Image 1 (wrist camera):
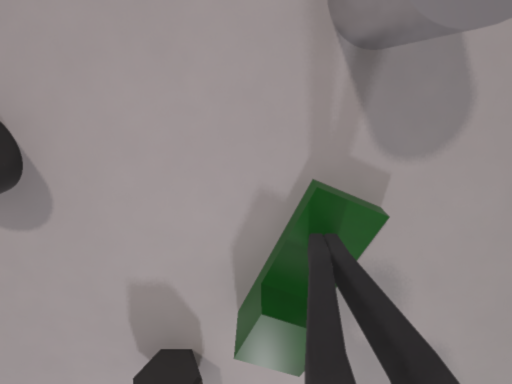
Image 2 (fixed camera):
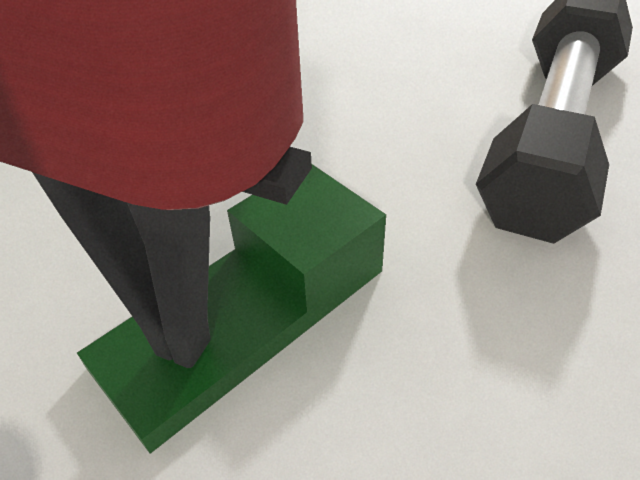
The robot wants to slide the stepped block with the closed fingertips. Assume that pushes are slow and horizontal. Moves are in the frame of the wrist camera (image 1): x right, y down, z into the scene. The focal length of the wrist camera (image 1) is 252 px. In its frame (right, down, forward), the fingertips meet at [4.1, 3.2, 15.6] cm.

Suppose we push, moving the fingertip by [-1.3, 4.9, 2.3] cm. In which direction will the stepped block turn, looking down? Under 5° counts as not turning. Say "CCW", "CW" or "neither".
neither

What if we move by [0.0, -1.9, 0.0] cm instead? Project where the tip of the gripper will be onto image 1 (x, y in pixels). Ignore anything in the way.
[322, 213]
